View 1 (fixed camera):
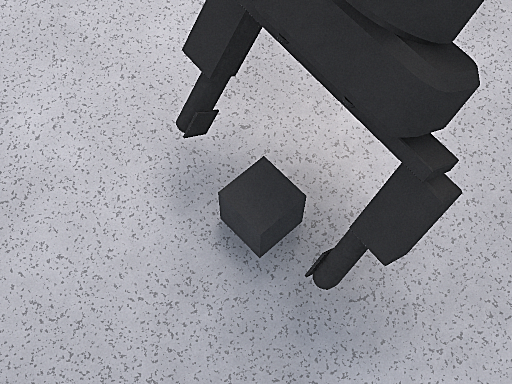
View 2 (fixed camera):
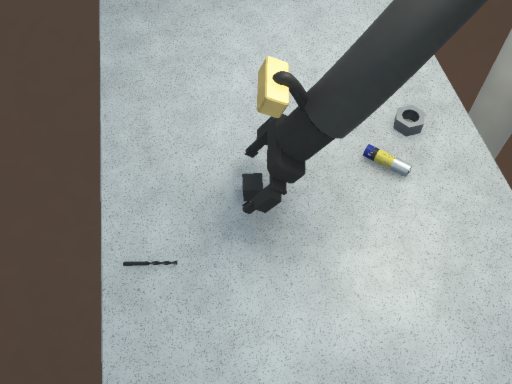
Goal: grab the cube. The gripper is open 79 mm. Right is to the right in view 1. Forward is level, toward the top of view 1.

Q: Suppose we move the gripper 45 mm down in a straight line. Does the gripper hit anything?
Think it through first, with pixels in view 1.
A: Path of the gripper's tip: [251, 200] to [251, 242]
Height above the table: 29 mm to -16 mm
After 26 mm, a finger hits the table at [319, 288].
Answer: Yes
